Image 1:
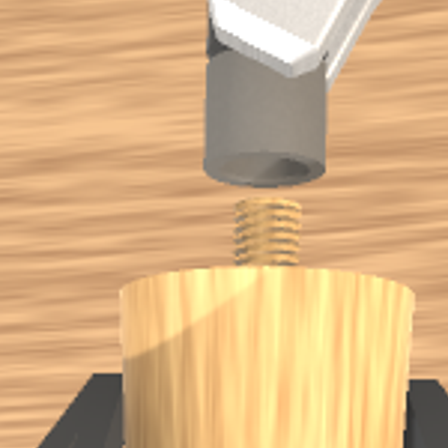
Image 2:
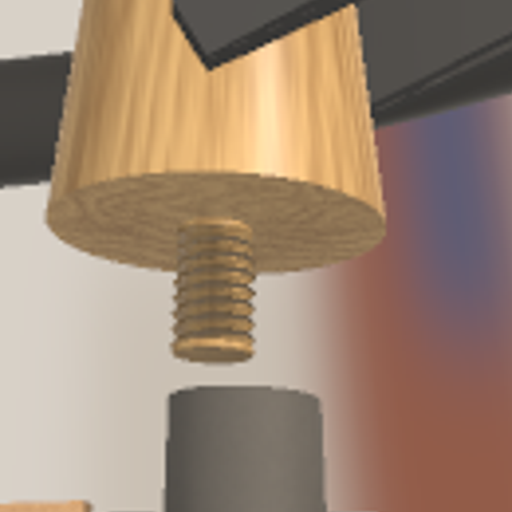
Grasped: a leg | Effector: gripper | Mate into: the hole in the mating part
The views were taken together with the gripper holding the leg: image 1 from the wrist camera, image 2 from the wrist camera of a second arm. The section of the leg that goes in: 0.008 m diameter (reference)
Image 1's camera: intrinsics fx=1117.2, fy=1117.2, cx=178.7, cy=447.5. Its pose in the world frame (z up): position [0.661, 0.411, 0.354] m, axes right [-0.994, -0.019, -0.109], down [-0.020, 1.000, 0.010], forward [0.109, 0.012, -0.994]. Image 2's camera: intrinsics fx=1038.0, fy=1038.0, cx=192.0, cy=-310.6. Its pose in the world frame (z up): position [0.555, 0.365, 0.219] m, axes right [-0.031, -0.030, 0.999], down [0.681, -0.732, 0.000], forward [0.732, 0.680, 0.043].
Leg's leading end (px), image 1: [267, 205]
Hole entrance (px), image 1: [264, 170]
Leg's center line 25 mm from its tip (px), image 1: [262, 422]
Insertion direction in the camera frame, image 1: [0.03, -1.00, 0.05]
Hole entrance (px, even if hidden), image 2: [244, 400]
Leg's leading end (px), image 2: [213, 355]
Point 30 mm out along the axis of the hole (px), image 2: [243, 71]
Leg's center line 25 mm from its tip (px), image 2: [217, 85]
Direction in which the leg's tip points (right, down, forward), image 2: [-0.03, 0.73, -0.68]
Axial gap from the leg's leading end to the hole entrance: 3.2 mm
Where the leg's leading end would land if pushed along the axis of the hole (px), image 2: [212, 397]
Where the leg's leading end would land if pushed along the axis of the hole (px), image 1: [268, 178]
